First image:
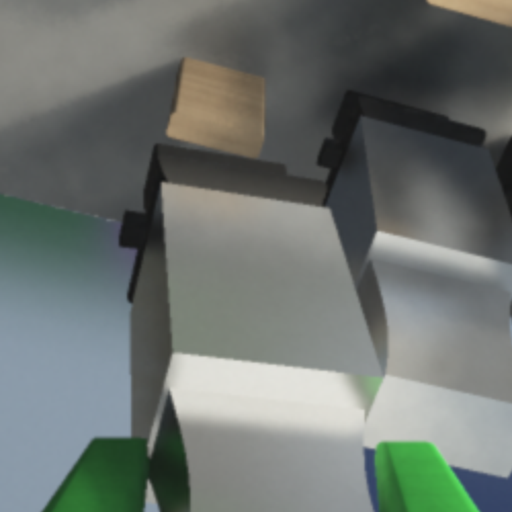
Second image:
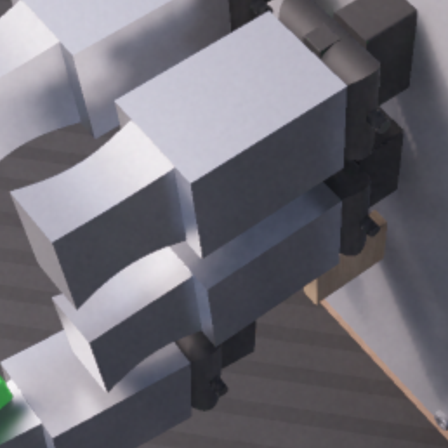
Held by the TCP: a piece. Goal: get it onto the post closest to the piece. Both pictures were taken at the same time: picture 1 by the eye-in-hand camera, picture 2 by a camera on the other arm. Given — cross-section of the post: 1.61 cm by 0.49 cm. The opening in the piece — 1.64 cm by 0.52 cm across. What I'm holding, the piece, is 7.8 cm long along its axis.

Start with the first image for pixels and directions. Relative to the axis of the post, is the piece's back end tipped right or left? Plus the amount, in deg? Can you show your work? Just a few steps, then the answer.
Leading end at (214, 178)
50 mm back along its center line: (249, 409)
If it were straight, that would be at (193, 416)
The difference has a component of 55.6 px right
At about 8.93 px/mm, that's 55.6 / 8.93 = 6.2 mm
Its back end leans asin(6.2 / 50) = 7° that way, so its leading end points left
So: 7° right
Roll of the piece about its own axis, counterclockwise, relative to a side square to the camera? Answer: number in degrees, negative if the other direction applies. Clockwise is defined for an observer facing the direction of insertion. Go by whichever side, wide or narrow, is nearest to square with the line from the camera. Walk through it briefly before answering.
Across its leading end, its midline runs from (148, 168) to (279, 189)
Square to the camera, that would run from (147, 189) to (281, 168)
So it's rolled about 20° clockwise
So: -20
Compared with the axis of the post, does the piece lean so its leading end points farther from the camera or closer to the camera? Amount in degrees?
2° farther
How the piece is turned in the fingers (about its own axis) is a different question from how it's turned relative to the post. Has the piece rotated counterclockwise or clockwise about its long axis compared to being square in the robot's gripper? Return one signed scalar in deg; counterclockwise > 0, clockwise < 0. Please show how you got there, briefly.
Across its leading end, its midline runs from (148, 168) to (279, 189)
Square in the fingers, that would run from (147, 182) to (281, 175)
So it's rolled about 14° clockwise
So: -14
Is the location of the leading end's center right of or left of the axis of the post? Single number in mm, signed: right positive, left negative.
0.5
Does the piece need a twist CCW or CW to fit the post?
It needs a 2° twist CW.
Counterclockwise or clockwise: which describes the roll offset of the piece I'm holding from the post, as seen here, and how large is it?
Counterclockwise, 2°.
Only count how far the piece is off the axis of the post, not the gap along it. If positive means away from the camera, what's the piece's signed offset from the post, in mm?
-2.4 mm
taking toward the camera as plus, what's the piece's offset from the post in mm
+2.4 mm
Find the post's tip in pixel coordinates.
(215, 135)
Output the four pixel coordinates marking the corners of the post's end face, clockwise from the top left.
(172, 111), (265, 135), (257, 159), (165, 136)
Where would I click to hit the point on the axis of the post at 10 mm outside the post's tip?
(212, 166)
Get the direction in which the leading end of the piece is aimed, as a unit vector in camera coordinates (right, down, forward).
[-0.11, -0.53, 0.84]
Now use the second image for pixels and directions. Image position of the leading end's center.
(245, 313)
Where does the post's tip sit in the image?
(310, 281)
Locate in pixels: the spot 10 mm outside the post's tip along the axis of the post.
(276, 304)
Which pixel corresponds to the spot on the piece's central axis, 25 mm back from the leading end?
(152, 362)
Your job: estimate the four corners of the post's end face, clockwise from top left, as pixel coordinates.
(303, 255), (317, 269), (316, 305), (304, 292)
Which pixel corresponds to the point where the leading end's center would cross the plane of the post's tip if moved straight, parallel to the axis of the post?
(303, 274)
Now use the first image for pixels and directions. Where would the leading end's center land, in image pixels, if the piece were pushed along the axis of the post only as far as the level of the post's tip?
(219, 123)
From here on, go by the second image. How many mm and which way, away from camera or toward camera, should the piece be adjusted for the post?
1.1 mm toward the camera.
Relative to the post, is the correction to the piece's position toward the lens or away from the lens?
Toward the lens
